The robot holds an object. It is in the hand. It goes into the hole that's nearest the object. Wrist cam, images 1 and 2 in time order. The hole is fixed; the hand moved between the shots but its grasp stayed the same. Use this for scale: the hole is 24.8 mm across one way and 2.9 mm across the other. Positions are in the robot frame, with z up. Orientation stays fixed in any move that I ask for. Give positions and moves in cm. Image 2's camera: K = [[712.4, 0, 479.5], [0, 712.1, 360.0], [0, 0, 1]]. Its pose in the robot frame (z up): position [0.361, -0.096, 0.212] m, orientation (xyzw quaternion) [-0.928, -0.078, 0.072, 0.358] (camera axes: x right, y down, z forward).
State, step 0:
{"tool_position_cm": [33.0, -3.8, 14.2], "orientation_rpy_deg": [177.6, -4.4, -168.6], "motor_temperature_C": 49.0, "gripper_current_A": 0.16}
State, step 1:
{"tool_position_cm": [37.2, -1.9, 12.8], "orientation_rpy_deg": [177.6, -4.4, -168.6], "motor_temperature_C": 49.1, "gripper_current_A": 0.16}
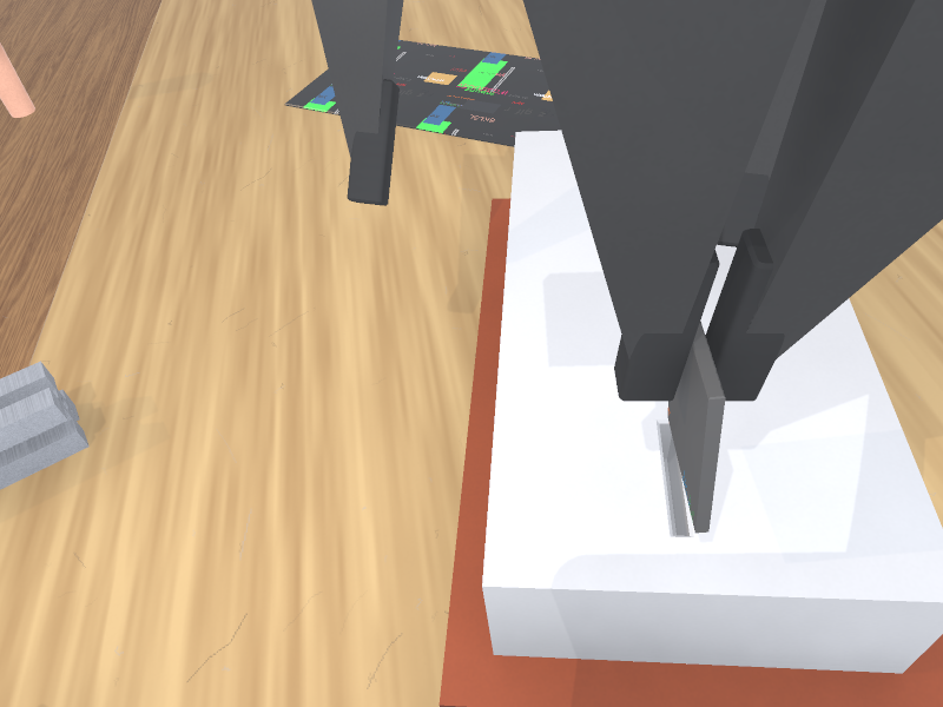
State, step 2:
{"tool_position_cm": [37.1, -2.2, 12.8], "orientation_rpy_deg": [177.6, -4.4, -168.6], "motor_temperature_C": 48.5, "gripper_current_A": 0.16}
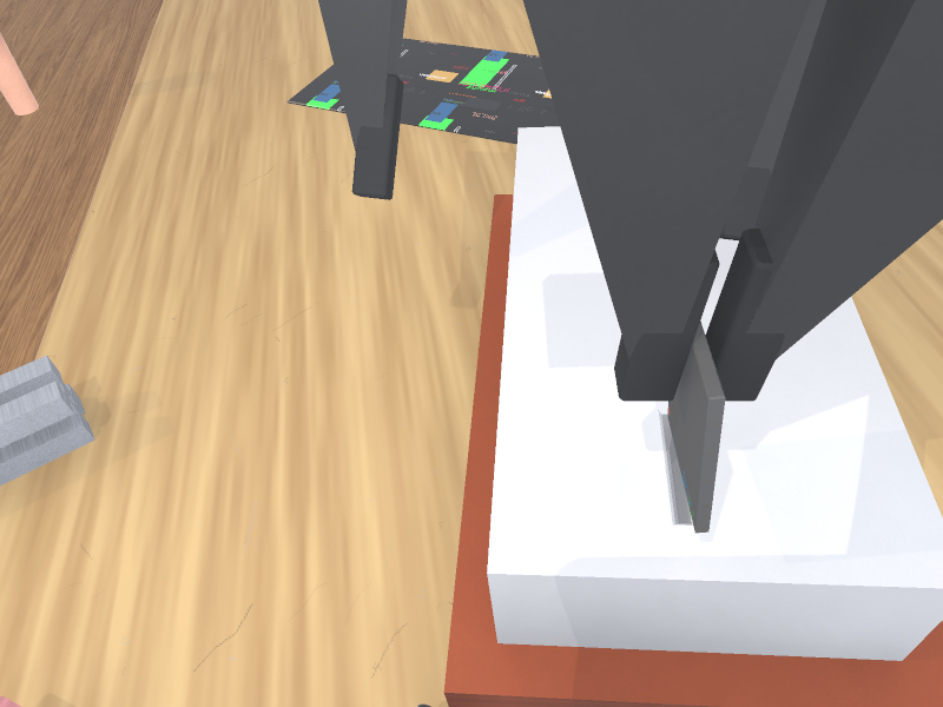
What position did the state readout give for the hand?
[37.1, -2.2, 12.8]

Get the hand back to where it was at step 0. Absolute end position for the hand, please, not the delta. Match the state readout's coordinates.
[33.0, -3.8, 14.2]
